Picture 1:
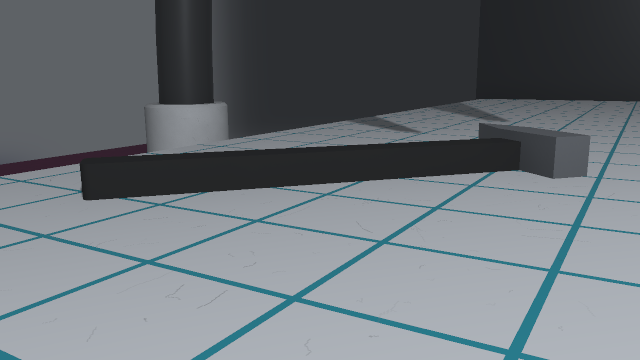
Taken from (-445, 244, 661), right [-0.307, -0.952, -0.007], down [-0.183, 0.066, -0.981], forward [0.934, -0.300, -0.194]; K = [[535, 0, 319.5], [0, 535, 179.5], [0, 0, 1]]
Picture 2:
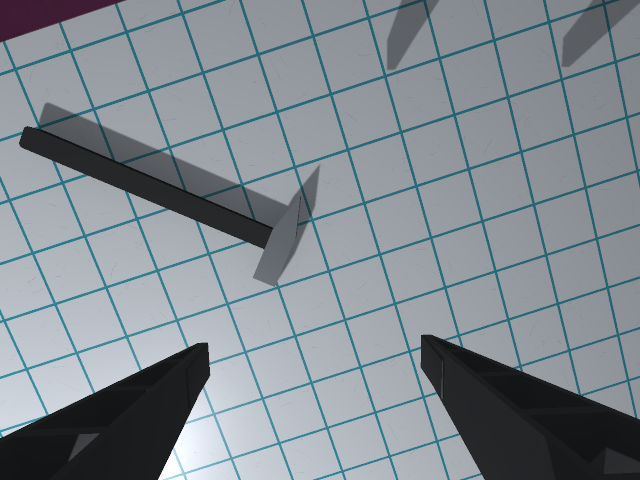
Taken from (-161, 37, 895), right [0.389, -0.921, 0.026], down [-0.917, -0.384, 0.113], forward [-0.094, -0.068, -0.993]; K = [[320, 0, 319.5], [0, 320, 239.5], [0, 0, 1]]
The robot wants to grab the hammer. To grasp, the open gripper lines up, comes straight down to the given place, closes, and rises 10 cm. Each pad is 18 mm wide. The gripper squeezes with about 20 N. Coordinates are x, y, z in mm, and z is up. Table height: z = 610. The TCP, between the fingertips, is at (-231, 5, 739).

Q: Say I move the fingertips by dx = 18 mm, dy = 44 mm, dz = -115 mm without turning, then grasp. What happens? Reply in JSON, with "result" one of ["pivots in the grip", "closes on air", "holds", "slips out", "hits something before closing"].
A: {"result": "holds"}

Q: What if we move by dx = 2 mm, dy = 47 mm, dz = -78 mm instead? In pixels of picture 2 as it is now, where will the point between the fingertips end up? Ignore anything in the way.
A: (256, 280)

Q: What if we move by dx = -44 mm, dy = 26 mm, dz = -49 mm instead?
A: (253, 364)

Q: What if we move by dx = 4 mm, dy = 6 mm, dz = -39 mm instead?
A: (308, 317)

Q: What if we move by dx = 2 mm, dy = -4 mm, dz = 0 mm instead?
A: (324, 354)

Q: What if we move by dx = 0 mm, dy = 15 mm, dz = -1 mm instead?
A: (288, 343)

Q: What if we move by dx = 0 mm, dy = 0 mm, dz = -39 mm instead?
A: (315, 326)

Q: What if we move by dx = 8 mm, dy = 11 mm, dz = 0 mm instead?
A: (301, 333)

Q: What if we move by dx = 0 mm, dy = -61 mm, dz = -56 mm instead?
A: (395, 348)
